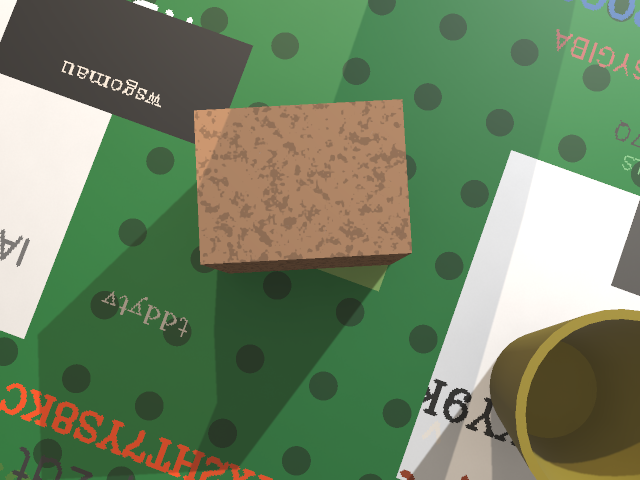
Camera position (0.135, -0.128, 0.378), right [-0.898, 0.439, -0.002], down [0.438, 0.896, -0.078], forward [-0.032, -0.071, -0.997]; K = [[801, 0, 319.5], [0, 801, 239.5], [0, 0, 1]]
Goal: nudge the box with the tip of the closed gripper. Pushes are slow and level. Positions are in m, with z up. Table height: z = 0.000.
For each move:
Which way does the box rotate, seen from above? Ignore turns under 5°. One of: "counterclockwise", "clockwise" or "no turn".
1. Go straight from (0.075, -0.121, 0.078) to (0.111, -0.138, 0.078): clockwise
